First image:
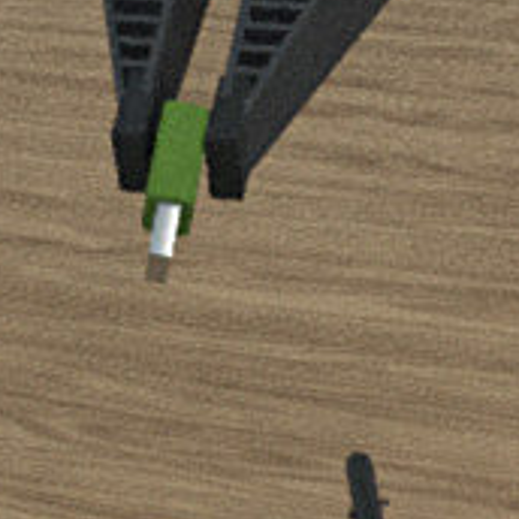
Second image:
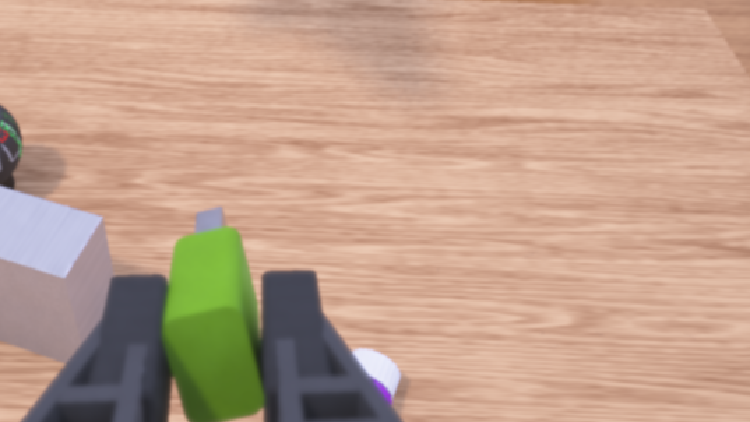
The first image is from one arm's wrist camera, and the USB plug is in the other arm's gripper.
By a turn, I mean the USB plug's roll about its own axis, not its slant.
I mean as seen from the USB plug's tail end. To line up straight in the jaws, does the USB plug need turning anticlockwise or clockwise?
Clockwise
